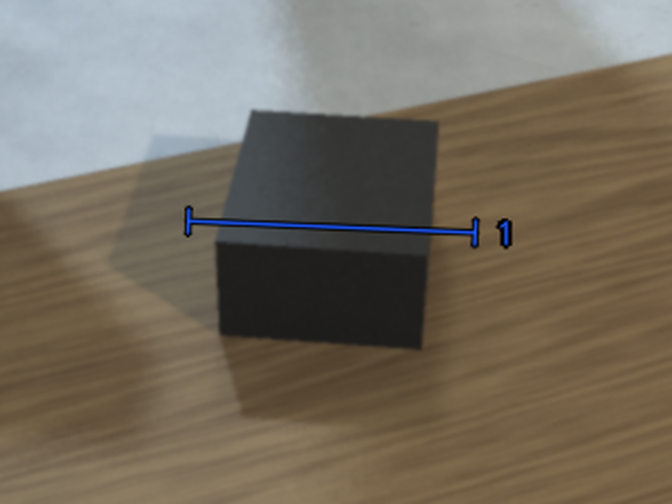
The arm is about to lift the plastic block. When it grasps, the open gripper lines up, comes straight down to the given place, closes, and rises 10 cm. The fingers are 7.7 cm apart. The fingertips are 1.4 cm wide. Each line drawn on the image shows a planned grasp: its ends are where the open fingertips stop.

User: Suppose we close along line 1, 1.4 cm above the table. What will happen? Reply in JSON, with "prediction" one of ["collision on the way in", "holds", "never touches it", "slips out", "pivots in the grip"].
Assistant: {"prediction": "holds"}
